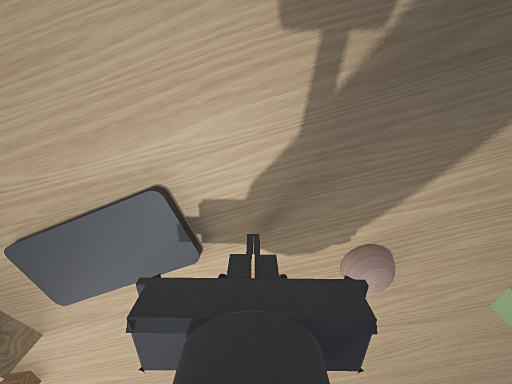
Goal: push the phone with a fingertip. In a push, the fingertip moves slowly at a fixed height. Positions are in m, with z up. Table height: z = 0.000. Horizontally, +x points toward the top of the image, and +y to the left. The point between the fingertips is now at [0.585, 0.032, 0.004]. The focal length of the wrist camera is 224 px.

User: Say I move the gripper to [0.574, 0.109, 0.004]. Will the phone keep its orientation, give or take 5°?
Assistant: Yes.
